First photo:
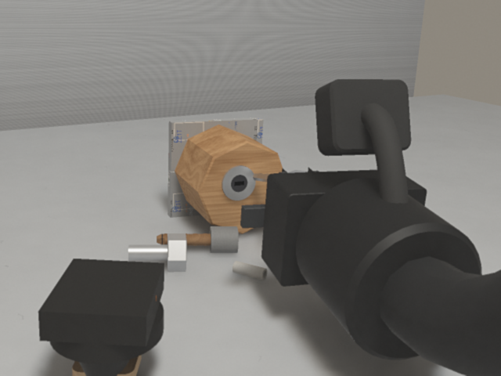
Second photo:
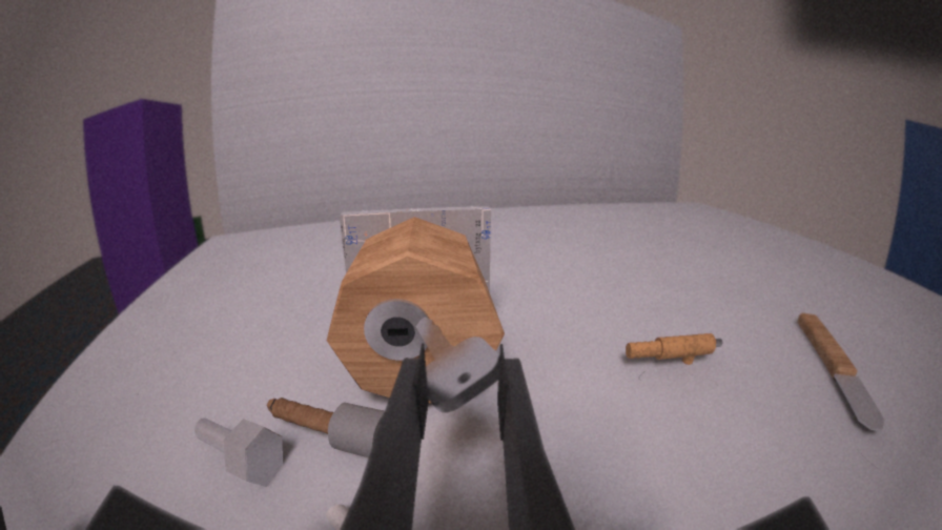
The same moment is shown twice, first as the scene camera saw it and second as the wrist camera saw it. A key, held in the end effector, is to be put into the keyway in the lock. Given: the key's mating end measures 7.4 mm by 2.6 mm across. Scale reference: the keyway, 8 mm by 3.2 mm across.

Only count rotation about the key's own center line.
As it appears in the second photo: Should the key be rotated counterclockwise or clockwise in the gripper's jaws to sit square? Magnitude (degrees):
30° clockwise
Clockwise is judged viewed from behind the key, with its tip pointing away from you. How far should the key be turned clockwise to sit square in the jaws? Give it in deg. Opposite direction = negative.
+30
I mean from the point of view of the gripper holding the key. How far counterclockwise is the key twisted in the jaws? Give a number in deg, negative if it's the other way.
+30
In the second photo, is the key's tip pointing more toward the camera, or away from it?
away
